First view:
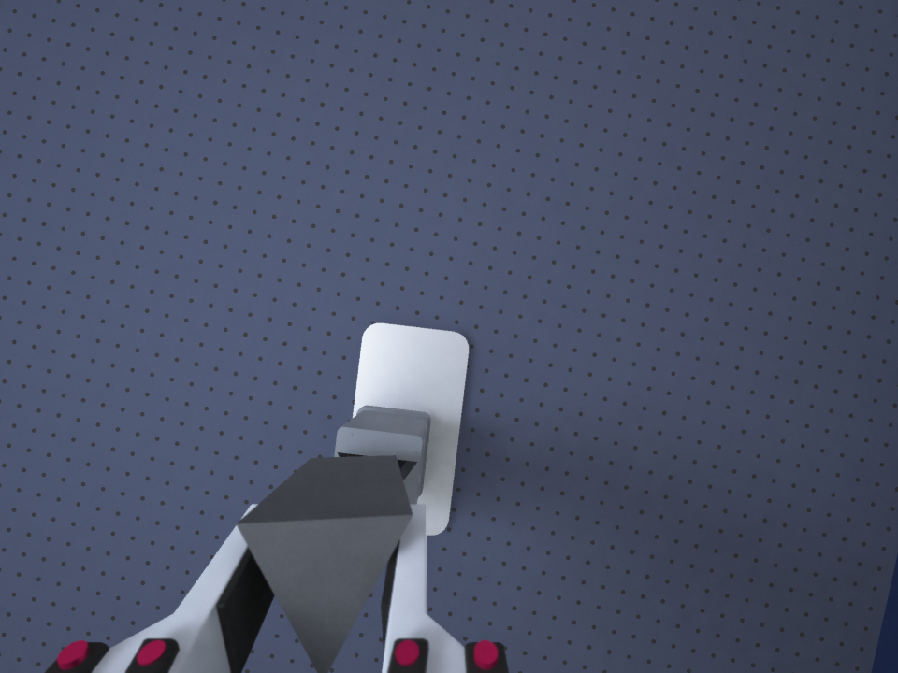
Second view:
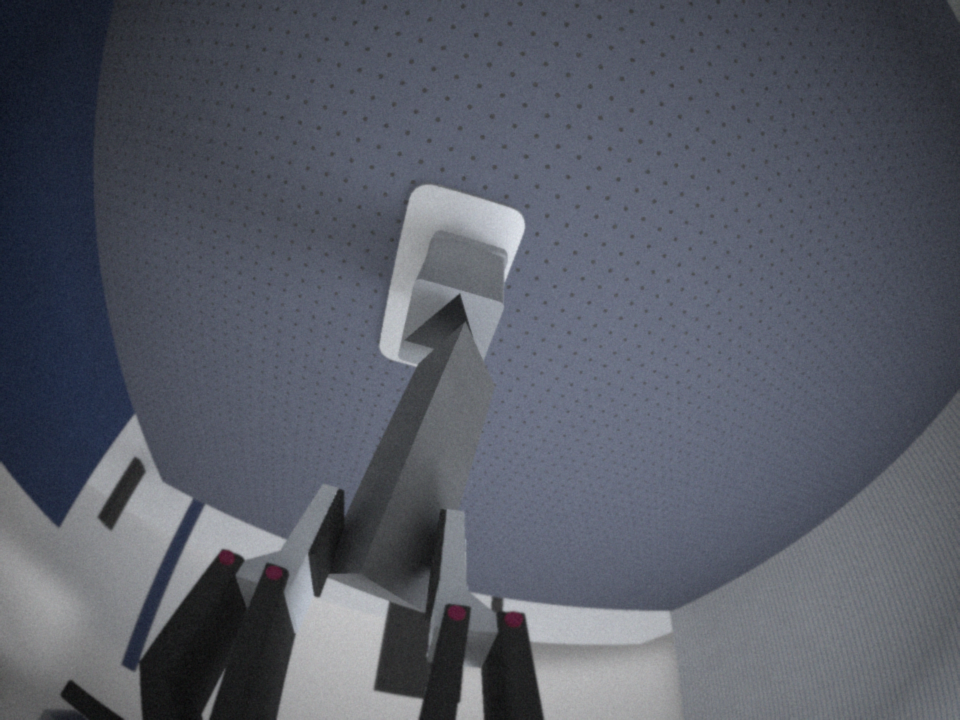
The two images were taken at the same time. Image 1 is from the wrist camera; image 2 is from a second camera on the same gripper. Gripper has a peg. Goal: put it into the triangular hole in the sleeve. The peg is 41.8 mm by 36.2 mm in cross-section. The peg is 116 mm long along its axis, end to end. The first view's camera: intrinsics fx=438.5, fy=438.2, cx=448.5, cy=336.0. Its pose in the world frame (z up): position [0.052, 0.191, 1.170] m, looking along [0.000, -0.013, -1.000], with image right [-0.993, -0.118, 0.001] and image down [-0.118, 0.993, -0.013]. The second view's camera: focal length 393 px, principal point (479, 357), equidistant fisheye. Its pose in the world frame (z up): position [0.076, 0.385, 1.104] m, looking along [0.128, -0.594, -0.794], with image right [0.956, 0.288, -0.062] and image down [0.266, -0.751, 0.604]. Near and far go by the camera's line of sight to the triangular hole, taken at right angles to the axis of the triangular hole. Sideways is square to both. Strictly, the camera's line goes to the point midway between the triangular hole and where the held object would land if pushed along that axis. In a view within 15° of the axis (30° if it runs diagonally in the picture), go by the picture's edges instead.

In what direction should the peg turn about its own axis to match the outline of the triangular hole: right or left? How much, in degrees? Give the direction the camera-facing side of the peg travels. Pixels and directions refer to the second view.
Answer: right, 7 deg
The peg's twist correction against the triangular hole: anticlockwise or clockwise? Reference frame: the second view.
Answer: The twist correction is clockwise.
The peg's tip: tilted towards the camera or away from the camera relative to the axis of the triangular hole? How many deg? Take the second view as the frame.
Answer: towards, 7 deg
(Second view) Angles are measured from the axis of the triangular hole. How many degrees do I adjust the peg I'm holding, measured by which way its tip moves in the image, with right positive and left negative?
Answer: -9°
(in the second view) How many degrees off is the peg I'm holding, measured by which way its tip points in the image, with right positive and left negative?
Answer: 9°
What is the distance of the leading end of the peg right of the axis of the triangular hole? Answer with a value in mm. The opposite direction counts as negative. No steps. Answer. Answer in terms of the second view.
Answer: 8.2
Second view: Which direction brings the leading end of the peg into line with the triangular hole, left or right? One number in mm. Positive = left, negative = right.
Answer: 8.2
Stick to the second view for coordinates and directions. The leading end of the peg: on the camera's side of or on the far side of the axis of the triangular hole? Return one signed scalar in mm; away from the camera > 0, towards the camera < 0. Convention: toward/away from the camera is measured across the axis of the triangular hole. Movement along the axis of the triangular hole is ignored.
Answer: 3.8
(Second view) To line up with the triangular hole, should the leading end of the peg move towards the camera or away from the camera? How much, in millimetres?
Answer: towards, 3.8 mm
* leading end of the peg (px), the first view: (353, 481)
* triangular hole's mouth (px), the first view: (374, 480)
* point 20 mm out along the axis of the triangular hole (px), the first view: (367, 493)
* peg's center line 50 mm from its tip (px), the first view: (346, 505)
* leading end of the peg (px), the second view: (458, 358)
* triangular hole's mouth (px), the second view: (447, 332)
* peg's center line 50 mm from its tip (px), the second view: (426, 438)
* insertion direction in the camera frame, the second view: [0.06, -0.60, 0.79]
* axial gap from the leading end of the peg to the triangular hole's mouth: 14.4 mm
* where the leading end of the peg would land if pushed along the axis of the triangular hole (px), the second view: (461, 341)
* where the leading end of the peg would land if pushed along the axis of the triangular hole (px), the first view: (359, 472)
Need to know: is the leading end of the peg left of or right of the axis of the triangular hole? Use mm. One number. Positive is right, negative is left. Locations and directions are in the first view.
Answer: -9.0
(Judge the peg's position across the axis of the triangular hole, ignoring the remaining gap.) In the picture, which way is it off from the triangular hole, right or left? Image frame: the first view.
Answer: left
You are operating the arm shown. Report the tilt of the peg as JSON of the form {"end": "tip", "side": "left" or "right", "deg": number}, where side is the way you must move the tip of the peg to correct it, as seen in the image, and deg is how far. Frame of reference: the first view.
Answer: {"end": "tip", "side": "right", "deg": 4}
